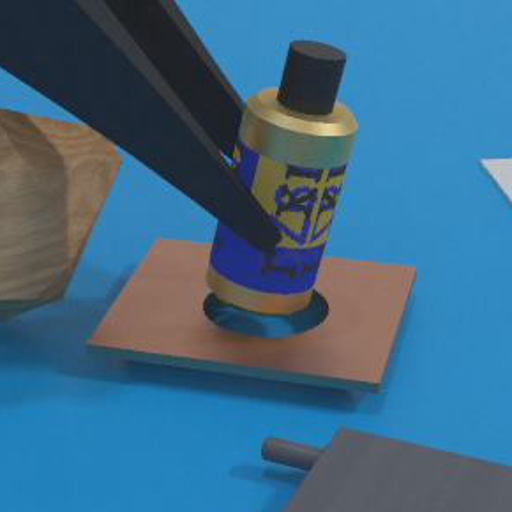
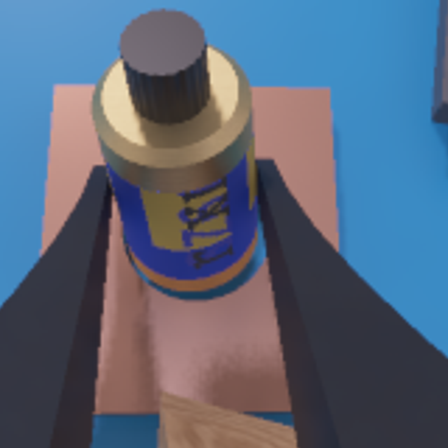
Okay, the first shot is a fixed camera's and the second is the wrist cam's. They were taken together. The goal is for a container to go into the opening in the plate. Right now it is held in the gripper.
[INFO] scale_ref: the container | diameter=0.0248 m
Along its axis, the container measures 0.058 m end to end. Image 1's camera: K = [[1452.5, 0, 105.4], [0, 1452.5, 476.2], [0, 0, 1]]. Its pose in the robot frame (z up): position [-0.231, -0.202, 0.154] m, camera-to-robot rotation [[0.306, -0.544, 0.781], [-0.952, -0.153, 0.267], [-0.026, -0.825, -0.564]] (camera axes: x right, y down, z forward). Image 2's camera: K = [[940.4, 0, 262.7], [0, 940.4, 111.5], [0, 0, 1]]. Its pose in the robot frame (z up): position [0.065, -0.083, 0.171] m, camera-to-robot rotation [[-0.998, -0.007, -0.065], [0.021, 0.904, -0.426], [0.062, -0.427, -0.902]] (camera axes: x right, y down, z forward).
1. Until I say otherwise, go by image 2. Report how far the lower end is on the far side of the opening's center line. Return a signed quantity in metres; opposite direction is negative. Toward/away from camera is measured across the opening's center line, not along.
-0.0026
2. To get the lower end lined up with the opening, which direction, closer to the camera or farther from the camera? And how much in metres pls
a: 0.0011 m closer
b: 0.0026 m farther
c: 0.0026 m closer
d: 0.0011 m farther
b
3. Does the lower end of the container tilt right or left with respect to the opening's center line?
right
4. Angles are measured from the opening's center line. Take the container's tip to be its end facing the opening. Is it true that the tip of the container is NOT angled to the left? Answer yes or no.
yes
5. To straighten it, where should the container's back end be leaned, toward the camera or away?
It should be leaned toward the camera.
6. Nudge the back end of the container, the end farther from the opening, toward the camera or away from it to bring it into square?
Toward the camera
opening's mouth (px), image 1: (265, 306)
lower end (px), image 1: (255, 295)
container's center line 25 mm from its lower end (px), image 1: (281, 196)
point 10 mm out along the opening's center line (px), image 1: (267, 267)
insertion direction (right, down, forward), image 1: [0.03, 0.83, 0.56]
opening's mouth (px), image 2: (197, 227)
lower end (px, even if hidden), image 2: (193, 236)
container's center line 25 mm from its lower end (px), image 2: (182, 166)
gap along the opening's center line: 0.0022 m
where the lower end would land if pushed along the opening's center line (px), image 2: (193, 240)
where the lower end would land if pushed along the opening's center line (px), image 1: (255, 304)
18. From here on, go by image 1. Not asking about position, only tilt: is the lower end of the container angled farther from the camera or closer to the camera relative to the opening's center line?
closer
